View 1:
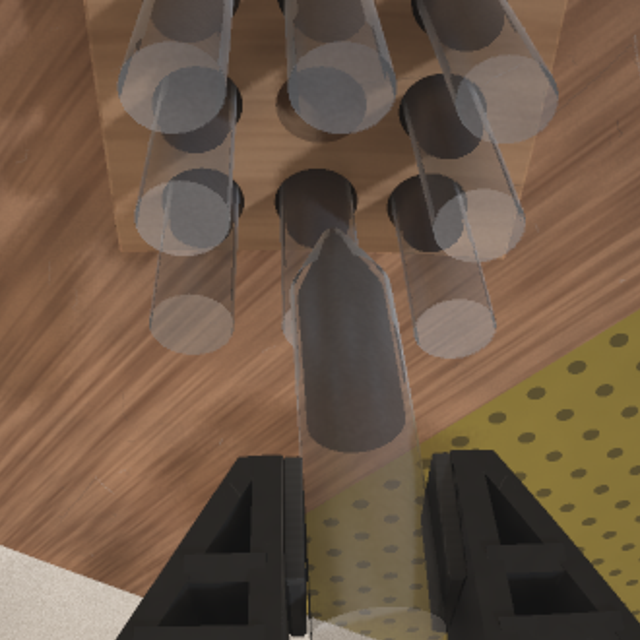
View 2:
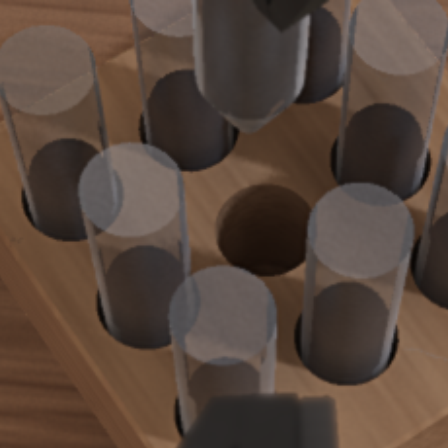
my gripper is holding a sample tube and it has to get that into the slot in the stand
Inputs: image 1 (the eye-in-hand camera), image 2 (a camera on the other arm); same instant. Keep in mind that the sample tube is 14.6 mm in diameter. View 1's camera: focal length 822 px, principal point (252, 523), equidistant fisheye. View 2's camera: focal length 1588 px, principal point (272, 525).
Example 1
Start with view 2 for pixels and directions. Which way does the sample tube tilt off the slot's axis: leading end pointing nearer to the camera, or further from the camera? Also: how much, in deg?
further, 1°
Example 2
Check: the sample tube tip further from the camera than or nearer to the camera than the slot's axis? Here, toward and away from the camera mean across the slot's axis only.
nearer
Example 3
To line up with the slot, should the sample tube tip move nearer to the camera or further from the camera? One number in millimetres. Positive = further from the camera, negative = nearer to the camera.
2
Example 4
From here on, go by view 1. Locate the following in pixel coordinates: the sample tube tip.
(333, 237)
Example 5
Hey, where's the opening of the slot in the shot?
(321, 105)
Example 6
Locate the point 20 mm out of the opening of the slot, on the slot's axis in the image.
(327, 162)
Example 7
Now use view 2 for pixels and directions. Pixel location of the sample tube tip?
(248, 121)
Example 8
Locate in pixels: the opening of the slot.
(266, 229)
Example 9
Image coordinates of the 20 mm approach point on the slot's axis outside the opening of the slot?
(267, 167)
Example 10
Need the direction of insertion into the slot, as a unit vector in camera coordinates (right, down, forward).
[-0.01, 0.29, 0.96]
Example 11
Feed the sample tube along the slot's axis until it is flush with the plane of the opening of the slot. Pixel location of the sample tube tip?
(249, 241)
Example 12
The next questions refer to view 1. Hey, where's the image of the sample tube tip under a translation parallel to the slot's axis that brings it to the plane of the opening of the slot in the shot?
(321, 120)
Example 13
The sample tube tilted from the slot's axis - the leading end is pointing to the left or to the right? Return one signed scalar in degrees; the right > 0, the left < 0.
-1
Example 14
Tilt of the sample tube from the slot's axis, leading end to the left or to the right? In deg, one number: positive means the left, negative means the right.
1
